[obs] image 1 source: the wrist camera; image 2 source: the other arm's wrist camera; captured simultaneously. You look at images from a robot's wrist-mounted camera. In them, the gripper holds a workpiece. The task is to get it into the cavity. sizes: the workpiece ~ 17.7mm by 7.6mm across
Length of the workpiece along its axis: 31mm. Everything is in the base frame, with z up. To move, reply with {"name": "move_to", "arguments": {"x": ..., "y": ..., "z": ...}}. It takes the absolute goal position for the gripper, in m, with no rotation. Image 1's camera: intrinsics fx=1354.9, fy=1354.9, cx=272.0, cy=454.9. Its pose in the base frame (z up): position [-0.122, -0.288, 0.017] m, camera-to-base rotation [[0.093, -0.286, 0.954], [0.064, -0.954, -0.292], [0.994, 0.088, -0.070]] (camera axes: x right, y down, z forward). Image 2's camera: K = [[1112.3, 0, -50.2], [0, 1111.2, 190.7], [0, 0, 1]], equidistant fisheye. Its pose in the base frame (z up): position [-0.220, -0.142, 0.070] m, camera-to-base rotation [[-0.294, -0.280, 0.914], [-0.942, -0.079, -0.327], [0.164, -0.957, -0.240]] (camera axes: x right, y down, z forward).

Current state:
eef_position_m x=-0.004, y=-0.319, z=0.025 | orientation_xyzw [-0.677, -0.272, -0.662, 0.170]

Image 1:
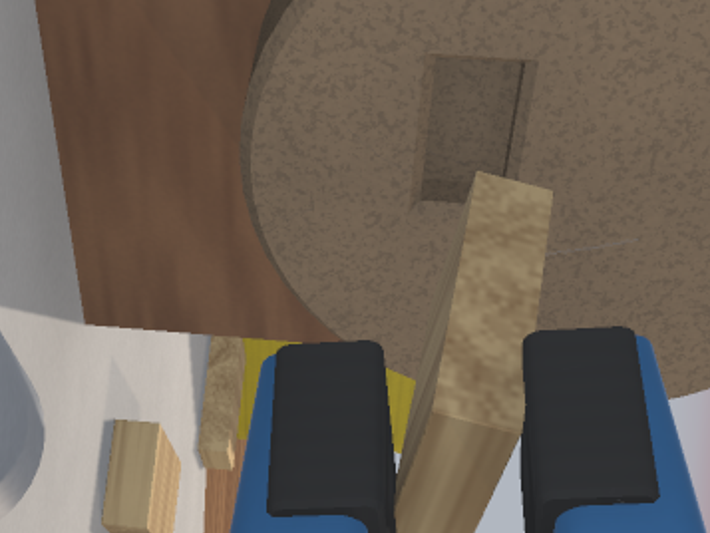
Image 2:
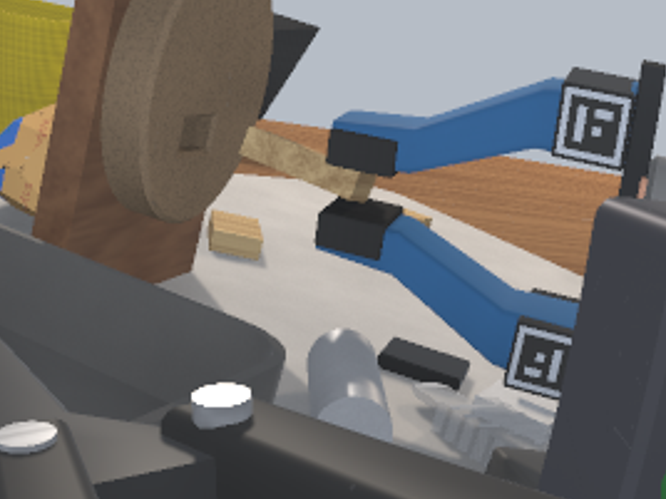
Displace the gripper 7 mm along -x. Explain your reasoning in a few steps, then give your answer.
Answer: Now at x=-0.004, y=-0.319, z=0.025
Move by x=-0.007, y=0.000, z=0.000
x: -0.004 - 0.007 = -0.011
y: -0.319 + 0.000 = -0.319
z: 0.025 + 0.000 = 0.025
=> {"name": "move_to", "arguments": {"x": -0.011, "y": -0.319, "z": 0.025}}

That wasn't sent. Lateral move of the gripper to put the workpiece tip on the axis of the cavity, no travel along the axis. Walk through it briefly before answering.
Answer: Now at x=-0.004, y=-0.319, z=0.025
Move by x=0.000, y=0.000, z=-0.002
x: -0.004 + 0.000 = -0.004
y: -0.319 + 0.000 = -0.319
z: 0.025 - 0.002 = 0.023
=> {"name": "move_to", "arguments": {"x": -0.004, "y": -0.319, "z": 0.023}}
